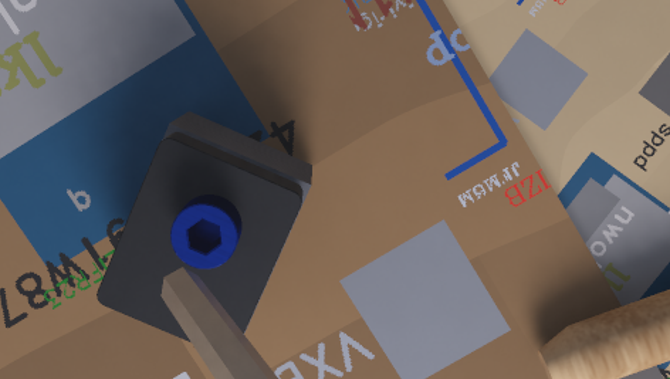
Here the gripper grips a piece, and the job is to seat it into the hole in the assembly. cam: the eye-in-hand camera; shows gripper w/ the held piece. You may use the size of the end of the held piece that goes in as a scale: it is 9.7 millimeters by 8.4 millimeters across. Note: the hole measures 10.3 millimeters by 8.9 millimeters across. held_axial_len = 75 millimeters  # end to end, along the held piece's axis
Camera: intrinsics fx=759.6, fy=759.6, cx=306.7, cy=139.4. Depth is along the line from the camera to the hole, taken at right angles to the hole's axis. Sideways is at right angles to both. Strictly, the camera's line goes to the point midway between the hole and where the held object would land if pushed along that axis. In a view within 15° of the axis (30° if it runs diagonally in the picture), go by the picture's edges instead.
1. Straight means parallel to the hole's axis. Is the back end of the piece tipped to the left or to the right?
right

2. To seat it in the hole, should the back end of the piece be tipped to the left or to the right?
left

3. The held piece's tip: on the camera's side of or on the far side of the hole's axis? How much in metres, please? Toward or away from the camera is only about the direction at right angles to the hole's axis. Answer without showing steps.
0.0006 m to the far side

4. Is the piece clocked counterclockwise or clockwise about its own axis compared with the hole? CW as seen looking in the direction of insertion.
clockwise

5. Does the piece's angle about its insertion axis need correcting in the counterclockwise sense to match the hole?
Yes.
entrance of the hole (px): (203, 236)
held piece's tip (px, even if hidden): (178, 284)
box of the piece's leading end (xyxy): [163, 269, 194, 299]
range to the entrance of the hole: 22.1 cm
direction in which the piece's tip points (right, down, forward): [-0.47, -0.30, 0.83]
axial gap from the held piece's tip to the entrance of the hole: 0.0392 m
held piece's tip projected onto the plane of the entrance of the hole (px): (204, 239)
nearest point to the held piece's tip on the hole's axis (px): (178, 281)
